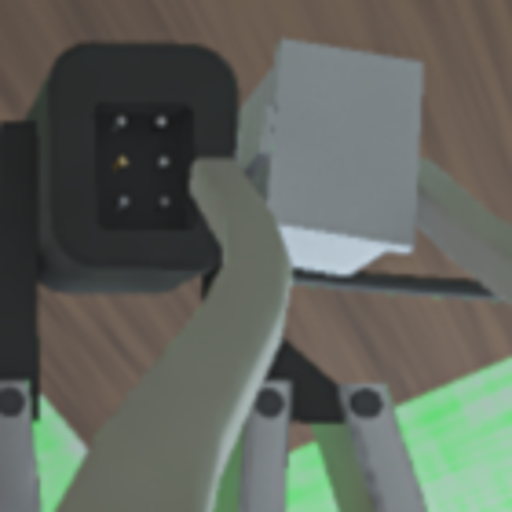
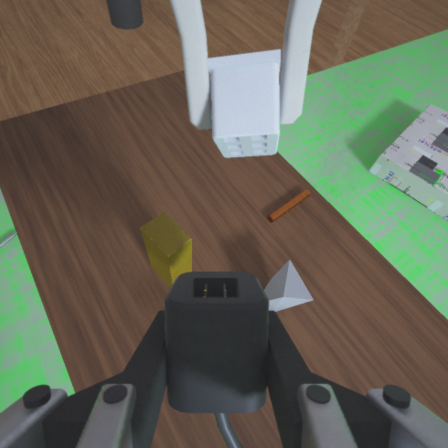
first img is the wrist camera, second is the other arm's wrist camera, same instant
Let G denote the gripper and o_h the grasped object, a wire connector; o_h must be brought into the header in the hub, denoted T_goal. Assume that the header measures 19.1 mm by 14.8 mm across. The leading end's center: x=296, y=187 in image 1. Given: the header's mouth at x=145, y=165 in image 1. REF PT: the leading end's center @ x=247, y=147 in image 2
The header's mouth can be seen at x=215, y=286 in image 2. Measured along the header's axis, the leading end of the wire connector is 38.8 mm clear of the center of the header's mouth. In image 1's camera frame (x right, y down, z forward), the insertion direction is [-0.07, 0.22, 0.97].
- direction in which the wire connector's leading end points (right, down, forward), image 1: [-0.04, 0.31, 0.95]
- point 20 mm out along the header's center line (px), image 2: x=215, y=220
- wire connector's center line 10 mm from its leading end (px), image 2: x=246, y=105
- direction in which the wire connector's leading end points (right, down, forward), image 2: [0.02, 1.00, 0.06]
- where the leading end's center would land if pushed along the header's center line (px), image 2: x=245, y=299
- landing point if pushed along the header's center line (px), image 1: x=203, y=242
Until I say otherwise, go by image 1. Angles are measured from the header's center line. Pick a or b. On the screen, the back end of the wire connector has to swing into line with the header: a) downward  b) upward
a
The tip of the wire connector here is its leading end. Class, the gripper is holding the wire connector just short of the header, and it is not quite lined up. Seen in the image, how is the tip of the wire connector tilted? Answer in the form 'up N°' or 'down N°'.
down 5.1°
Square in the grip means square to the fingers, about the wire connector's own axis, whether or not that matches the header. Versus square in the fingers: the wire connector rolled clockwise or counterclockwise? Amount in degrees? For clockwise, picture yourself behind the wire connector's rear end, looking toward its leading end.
clockwise, 9.4 deg
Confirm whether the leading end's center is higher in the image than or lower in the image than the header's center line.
lower
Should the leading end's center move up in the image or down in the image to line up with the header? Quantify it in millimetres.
up, 11 mm
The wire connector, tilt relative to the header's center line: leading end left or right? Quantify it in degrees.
right, 1.3 deg
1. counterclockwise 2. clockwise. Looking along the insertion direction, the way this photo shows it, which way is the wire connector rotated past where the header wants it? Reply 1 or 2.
2
